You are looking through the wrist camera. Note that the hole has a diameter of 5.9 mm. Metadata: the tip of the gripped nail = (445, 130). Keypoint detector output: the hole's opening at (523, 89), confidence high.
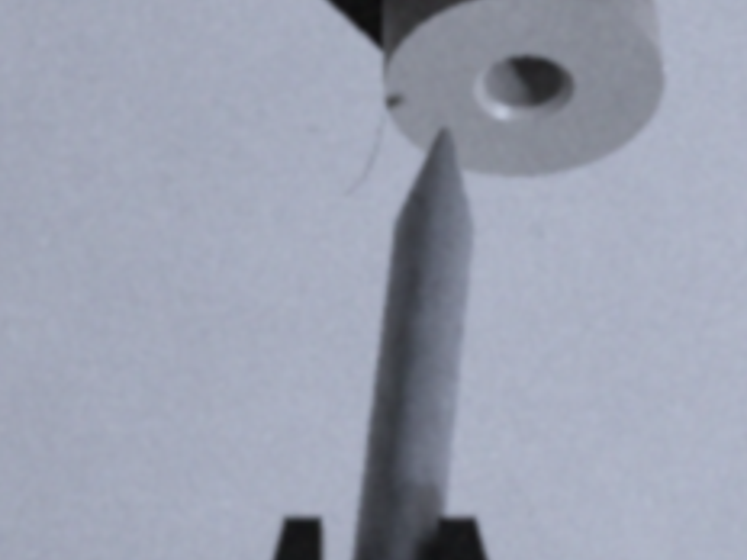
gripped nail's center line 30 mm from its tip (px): (401, 516)
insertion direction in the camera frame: [0.00, -0.77, 0.64]

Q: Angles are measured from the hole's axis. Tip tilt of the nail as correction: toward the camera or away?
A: As correction, the tip should be tilted 4° away from the camera.
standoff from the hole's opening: 4 mm

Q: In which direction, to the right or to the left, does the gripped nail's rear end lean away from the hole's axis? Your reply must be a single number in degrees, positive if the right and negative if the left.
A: -7

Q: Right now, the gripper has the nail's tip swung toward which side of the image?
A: Right
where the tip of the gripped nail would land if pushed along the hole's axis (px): (444, 84)
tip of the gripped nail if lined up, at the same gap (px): (526, 135)

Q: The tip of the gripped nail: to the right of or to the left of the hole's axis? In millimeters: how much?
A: left, 6 mm

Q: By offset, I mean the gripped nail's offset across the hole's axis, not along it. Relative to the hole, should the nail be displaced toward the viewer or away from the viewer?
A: Away from the viewer
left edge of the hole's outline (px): (483, 90)
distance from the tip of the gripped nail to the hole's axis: 6 mm
